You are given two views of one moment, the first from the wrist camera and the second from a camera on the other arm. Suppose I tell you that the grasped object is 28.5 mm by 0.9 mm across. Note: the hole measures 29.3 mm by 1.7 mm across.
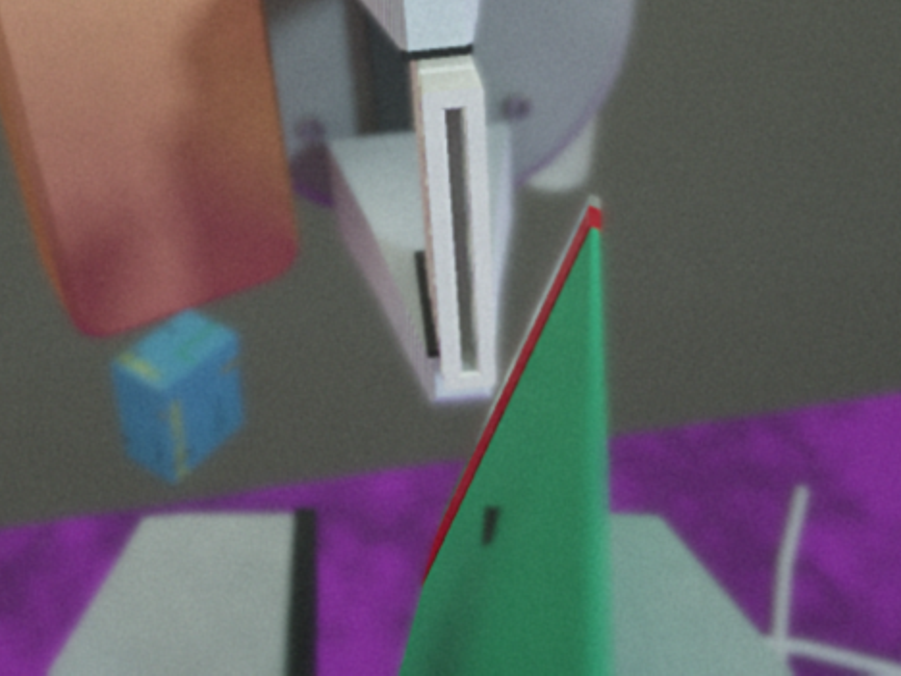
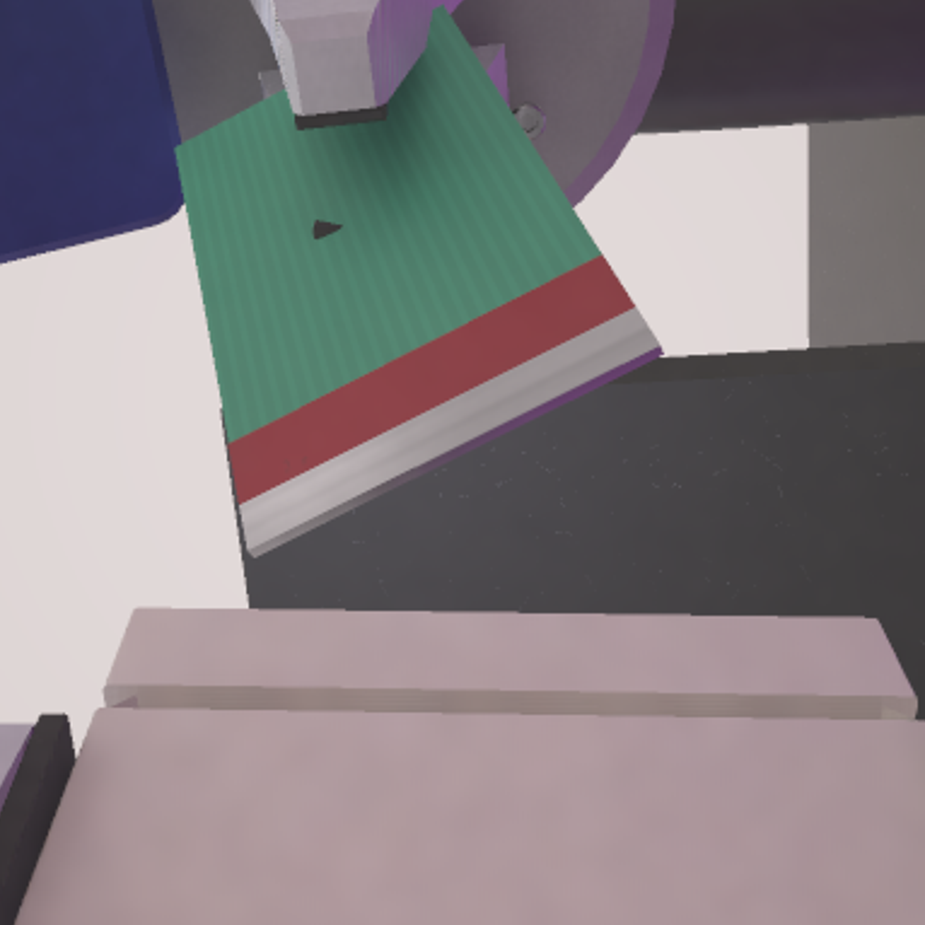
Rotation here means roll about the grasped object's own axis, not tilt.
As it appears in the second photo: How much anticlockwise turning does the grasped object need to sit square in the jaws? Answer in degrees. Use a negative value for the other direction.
-20
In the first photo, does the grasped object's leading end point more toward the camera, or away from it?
away
